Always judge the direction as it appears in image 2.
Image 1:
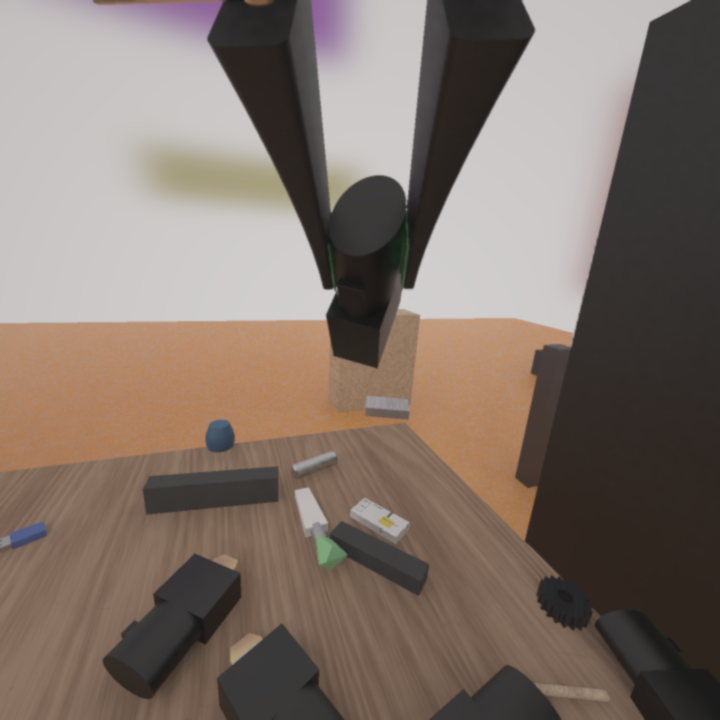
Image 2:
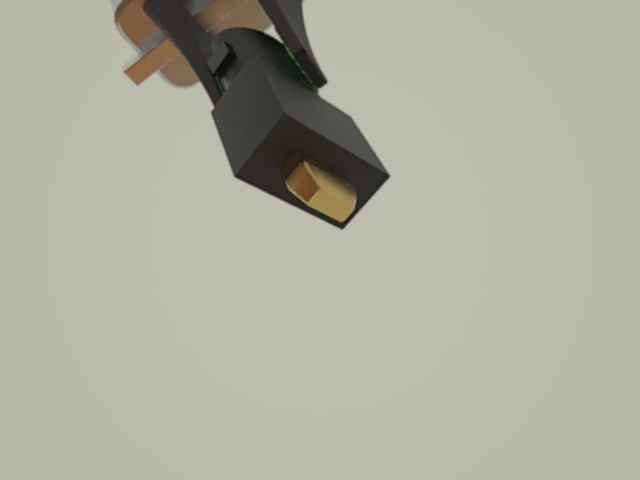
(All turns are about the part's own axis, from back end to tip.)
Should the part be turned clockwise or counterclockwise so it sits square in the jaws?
Clockwise

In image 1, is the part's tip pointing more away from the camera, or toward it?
Away

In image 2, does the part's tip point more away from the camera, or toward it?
Toward

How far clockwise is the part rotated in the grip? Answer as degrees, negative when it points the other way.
-17.5
